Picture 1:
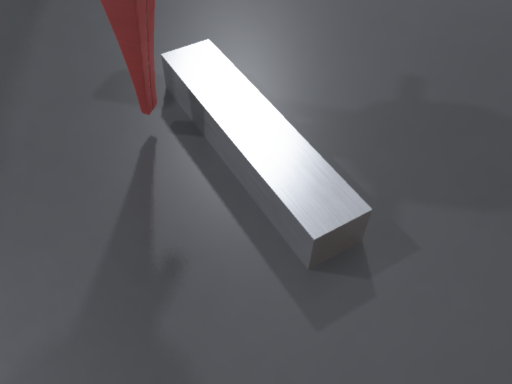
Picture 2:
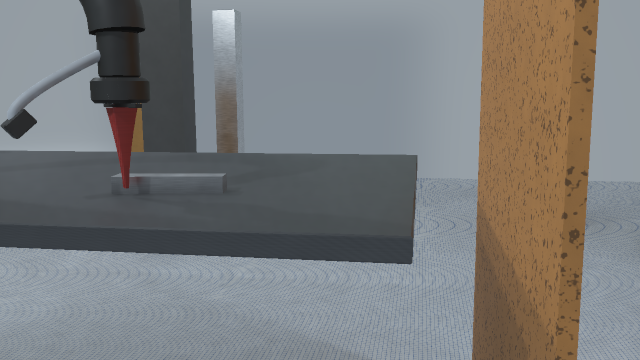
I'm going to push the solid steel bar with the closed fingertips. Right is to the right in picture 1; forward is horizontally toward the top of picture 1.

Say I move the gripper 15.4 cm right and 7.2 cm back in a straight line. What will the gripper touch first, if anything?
The solid steel bar
